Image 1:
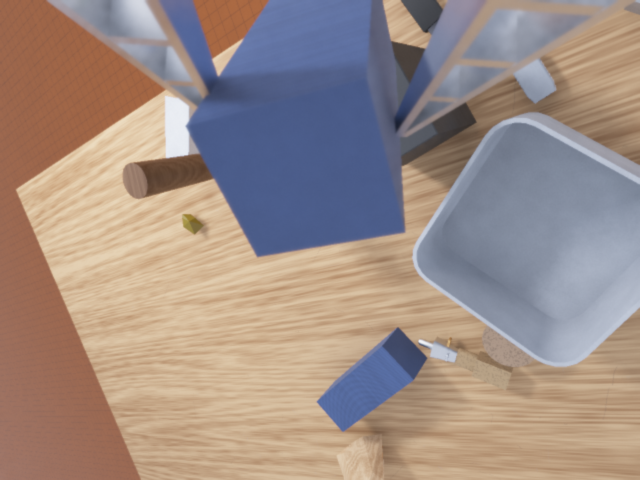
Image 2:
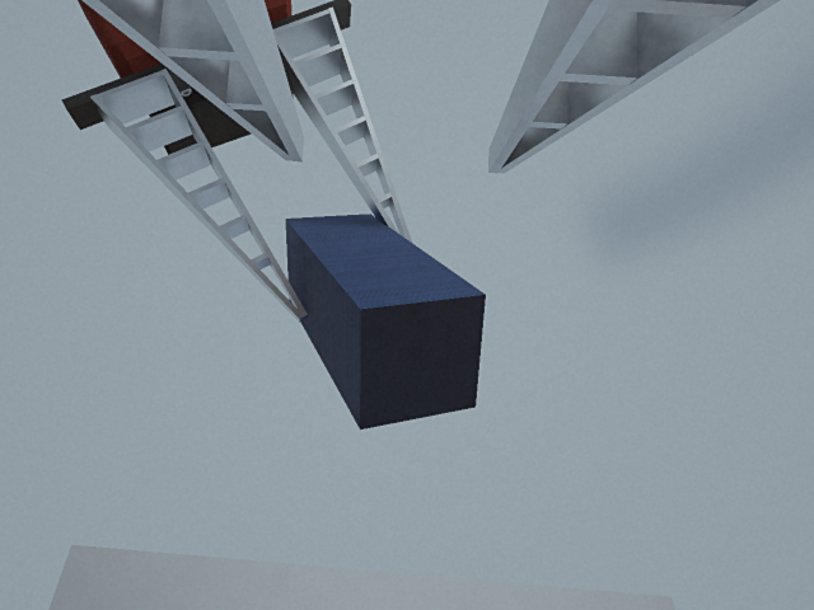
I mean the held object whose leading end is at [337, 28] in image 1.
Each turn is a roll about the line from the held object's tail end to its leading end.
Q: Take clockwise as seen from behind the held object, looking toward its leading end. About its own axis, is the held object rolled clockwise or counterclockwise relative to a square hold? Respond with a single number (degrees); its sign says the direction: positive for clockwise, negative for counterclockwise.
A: -21
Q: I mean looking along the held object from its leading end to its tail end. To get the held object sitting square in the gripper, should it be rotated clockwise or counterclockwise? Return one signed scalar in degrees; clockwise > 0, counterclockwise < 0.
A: -21
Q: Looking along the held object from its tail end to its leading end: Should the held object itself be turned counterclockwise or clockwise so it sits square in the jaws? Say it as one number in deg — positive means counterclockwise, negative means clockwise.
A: -21
